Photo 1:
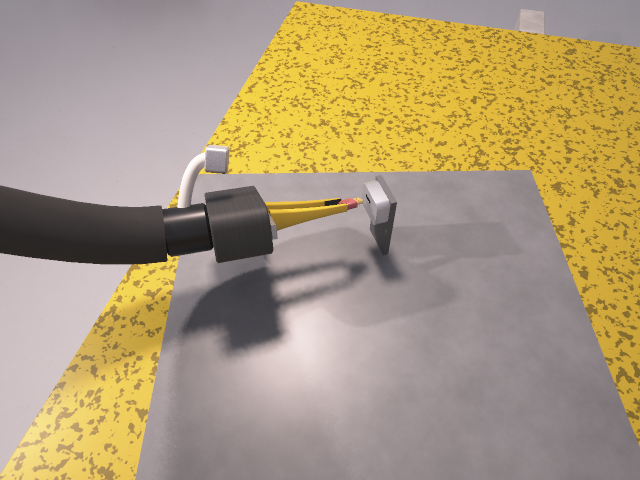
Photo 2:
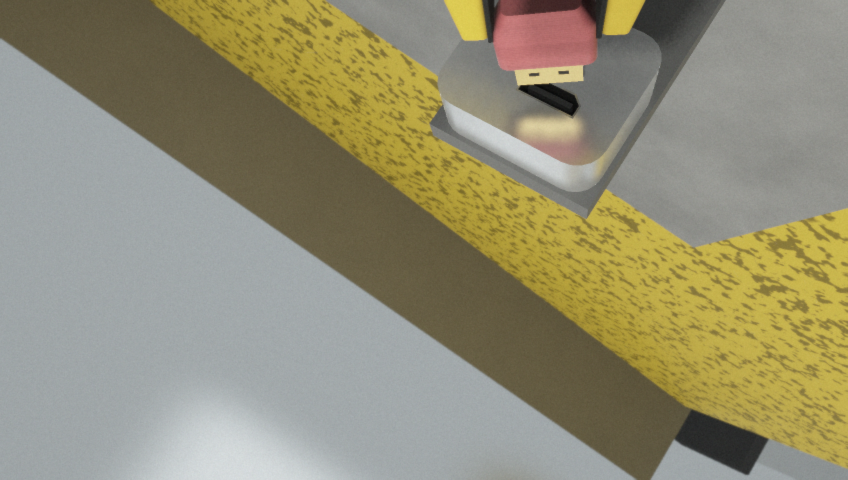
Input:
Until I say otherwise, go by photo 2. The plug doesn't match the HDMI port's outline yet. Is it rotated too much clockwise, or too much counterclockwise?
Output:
It's rotated too much counterclockwise.
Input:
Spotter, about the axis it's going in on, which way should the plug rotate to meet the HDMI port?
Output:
Clockwise
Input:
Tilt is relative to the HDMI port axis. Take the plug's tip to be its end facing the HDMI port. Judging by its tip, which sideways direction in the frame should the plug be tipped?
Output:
Left
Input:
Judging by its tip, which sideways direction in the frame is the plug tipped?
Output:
Right
